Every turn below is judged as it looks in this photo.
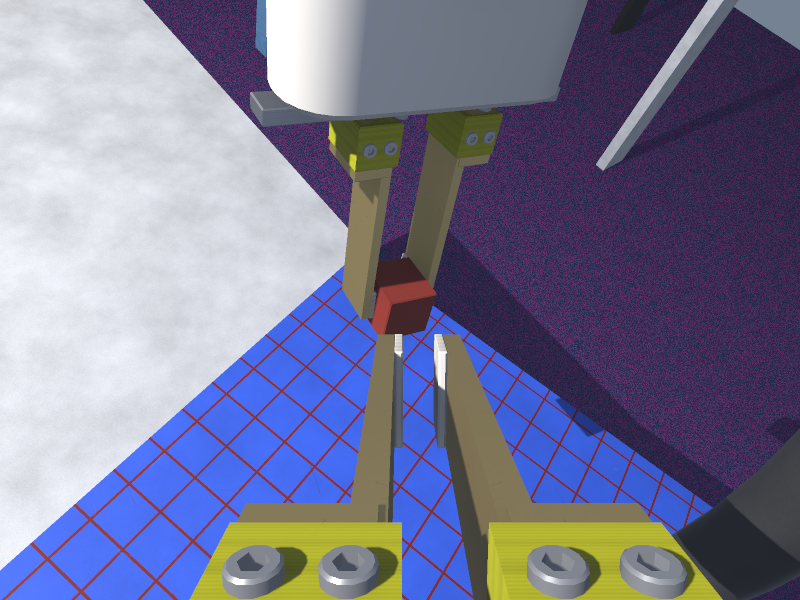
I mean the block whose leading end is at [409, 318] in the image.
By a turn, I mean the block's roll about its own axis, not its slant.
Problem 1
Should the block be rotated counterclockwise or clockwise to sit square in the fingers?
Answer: Counterclockwise

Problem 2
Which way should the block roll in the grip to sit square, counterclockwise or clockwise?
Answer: Counterclockwise
